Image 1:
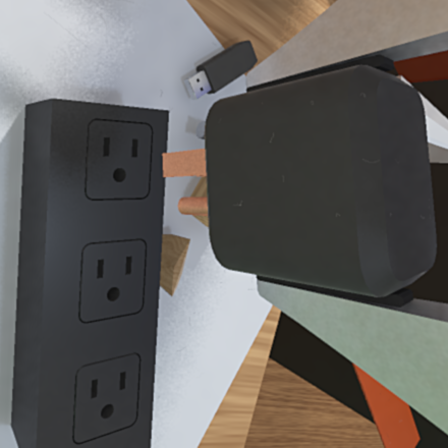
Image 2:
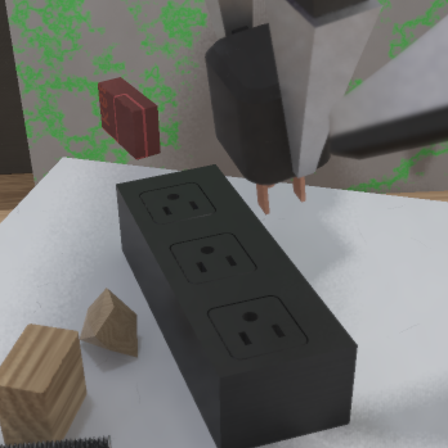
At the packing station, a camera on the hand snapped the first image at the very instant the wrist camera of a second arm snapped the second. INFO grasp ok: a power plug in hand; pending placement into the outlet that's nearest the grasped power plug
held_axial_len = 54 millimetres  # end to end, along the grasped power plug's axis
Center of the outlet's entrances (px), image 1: (120,160)
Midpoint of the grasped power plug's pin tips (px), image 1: (181,184)
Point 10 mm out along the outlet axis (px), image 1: (132,162)
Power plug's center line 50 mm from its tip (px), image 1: (382,178)
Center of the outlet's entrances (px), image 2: (256,326)
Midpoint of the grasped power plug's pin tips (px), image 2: (275,194)
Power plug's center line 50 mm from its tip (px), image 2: (264,66)
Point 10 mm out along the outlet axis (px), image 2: (256,304)
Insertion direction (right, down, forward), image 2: [0.10, 0.82, 0.57]
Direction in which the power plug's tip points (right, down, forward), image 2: [0.21, 0.70, 0.68]
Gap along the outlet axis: 52.3 mm
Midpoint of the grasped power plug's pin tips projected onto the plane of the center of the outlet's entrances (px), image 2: (272,315)
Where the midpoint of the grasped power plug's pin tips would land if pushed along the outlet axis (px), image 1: (102,169)
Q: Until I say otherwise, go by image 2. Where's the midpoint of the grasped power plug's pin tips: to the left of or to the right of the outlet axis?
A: Right
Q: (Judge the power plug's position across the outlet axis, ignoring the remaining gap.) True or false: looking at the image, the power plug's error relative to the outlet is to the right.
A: True
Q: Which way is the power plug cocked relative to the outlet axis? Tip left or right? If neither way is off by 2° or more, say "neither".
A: Right
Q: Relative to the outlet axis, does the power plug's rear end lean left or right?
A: Left
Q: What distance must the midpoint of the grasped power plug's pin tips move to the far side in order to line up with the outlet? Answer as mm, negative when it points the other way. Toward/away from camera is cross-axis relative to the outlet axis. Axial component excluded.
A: -6.3
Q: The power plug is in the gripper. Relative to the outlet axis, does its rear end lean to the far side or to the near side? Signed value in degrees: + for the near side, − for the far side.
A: 10
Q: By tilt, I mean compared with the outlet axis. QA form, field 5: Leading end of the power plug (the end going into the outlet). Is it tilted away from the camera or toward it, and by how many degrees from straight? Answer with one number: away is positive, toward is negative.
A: 10°
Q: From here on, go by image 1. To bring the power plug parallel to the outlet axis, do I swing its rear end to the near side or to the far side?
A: Near side
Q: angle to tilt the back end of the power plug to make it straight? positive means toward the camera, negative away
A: +8°
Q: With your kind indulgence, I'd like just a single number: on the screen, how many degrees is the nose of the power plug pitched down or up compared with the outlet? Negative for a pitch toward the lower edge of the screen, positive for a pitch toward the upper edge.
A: -9°
